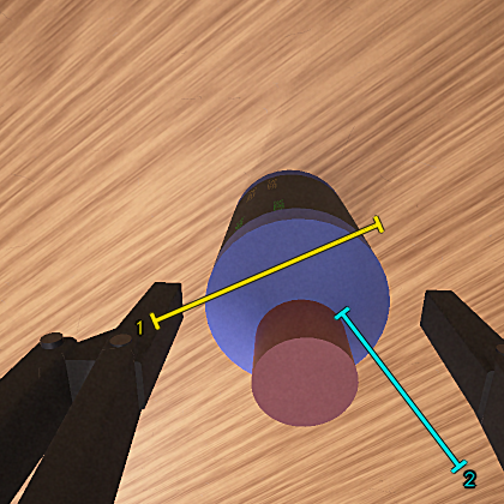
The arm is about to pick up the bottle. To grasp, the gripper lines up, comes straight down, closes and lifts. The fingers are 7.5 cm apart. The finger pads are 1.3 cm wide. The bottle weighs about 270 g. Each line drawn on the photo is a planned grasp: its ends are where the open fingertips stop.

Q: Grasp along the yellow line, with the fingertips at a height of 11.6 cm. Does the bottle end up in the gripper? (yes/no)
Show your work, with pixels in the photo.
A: Open fingertips: [154, 321] and [378, 224]
Way in: clear.
The fingers overlap it by 0.1 cm from their tips.
They meet a corner or a slope.
That's too steep for friction to hold.
Answer: no
